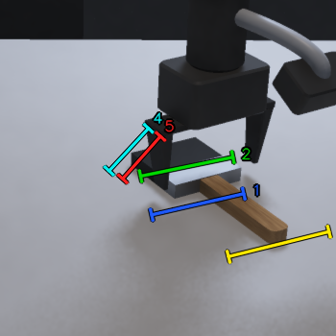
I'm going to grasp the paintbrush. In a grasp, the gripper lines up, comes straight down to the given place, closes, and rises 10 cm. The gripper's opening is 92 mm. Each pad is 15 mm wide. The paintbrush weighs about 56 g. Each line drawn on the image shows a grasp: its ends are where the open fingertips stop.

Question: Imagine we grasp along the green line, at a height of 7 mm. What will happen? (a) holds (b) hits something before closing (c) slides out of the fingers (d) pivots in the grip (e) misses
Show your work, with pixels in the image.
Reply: Open fingertips: (140, 176) and (232, 157)
Way in: clear.
The fingers overlap it by 6 mm from their tips.
Width at the pads: 69 mm
Once gripped, the pads press on it head-on.
Weight: about 56 g
Center of mass: (203, 179), 23 mm horizontally from the middle of where it's gripped
The pads can hold that.
Answer: a
